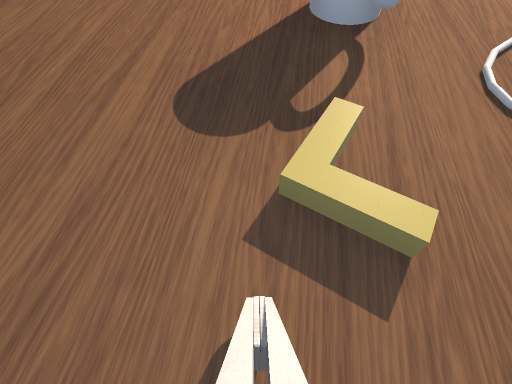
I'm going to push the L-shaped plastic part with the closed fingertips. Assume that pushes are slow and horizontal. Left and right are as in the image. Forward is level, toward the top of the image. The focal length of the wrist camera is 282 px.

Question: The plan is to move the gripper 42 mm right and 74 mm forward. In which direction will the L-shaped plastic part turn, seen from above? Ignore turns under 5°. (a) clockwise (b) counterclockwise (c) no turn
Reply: a

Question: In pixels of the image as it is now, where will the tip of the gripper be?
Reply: (333, 166)

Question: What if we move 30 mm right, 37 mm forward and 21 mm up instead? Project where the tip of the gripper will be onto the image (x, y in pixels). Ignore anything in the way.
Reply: (329, 203)

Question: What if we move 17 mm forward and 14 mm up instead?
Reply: (258, 255)

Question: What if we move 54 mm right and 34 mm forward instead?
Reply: (372, 231)
